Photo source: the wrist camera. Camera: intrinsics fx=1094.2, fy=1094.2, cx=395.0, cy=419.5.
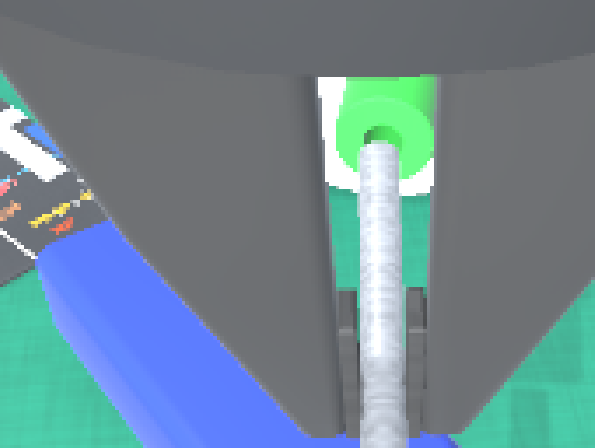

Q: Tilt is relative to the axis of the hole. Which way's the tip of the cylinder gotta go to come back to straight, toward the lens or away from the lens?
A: Away
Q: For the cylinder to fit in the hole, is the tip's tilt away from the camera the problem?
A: No
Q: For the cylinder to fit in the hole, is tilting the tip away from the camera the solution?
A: Yes
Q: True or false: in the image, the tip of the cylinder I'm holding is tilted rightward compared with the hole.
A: False
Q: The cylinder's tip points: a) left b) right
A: a
